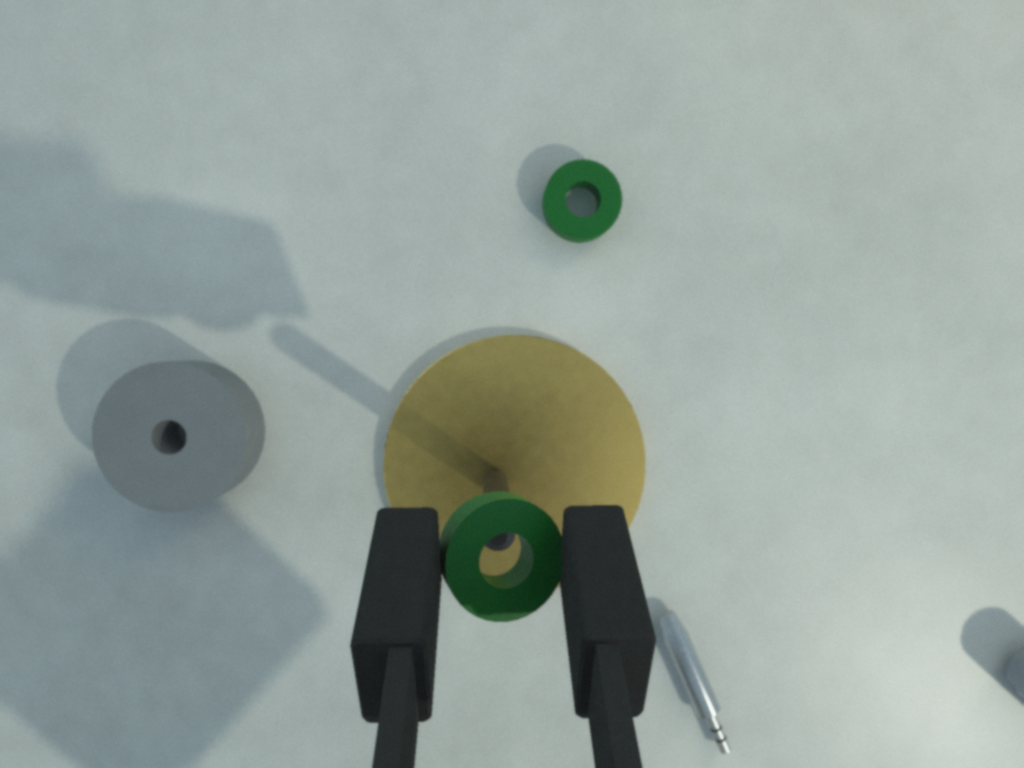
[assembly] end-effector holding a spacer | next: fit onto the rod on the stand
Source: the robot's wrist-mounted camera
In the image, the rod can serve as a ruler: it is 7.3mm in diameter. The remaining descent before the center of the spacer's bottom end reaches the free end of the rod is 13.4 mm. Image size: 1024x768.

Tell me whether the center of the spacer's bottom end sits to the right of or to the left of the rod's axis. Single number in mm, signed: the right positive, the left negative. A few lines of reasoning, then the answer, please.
Leading end at [495, 549], rod at [498, 536]
Gap along the axis ≈ 13.4 mm
Pushed straight on, it lands at [494, 530]
Its miss has a component of 3.0 px to the left
Scale that way ≈ 4.8 px/mm
Offset = 3.0 / 4.8 = 0.6 mm
Answer: -0.6

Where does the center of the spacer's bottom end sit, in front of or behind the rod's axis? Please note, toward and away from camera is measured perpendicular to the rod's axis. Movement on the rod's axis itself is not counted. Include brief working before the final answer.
Leading end at [495, 549], rod at [498, 536]
Gap along the axis ≈ 13.4 mm
Pushed straight on, it lands at [494, 530]
Its miss has a component of 6.2 px toward the viewer
Scale that way ≈ 4.74 px/mm
Offset = 6.2 / 4.74 = 1.3 mm
Answer: In front

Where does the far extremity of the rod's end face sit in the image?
[498, 545]

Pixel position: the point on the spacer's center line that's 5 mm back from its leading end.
[502, 556]

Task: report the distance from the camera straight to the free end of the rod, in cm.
14.8 cm

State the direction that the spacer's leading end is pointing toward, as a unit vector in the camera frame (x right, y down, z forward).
[-0.27, -0.02, 0.96]

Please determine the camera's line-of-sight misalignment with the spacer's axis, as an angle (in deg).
21 degrees

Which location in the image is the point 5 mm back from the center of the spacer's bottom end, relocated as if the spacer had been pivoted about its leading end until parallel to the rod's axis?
[495, 557]

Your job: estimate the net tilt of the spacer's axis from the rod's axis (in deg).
14 degrees
